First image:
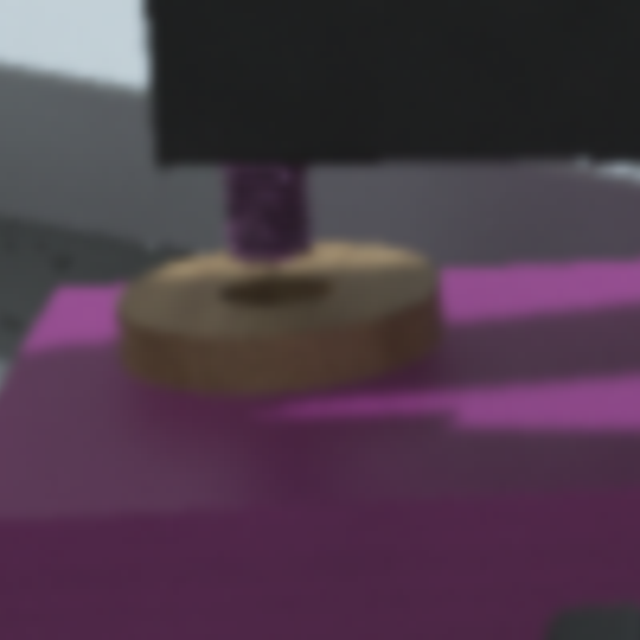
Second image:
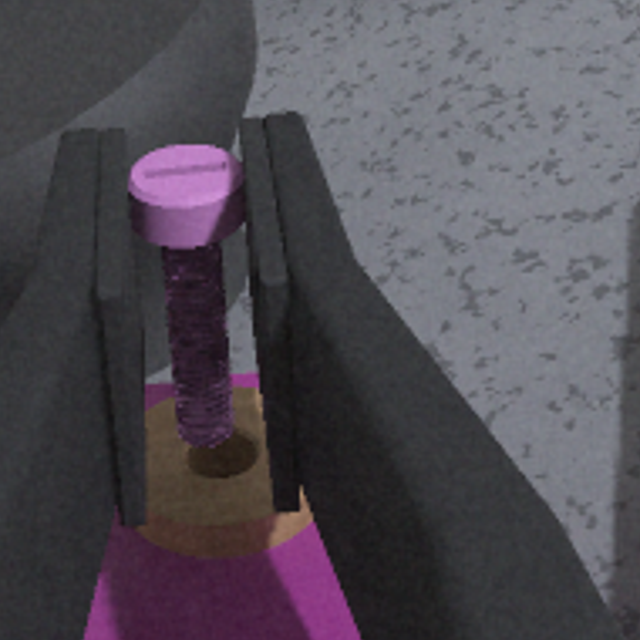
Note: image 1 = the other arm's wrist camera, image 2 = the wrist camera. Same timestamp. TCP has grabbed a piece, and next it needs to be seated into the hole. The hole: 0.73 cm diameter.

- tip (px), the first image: (270, 253)
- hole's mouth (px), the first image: (279, 288)
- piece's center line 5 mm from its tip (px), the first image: (265, 181)
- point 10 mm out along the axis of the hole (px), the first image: (267, 144)
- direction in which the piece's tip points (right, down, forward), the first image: [0.03, 0.97, 0.24]
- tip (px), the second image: (206, 429)
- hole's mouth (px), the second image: (221, 451)
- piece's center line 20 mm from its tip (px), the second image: (192, 261)
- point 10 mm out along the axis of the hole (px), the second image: (214, 369)
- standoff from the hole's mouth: 3 mm
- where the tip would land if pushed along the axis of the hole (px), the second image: (208, 452)
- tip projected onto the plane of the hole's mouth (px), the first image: (274, 294)
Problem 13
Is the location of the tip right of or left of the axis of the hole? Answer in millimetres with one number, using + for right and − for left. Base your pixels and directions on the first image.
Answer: 0
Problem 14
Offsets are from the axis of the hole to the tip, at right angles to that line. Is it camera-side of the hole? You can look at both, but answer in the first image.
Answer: Yes.
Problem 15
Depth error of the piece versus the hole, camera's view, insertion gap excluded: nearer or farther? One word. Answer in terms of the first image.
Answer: nearer
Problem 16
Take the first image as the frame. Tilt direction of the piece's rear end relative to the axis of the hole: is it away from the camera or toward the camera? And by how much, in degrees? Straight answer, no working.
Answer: 0°
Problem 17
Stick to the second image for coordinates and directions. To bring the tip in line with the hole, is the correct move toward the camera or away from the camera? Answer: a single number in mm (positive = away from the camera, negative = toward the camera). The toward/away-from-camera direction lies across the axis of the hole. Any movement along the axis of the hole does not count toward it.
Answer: 0
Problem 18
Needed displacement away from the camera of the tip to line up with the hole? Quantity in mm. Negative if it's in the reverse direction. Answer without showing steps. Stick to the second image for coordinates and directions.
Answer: 0
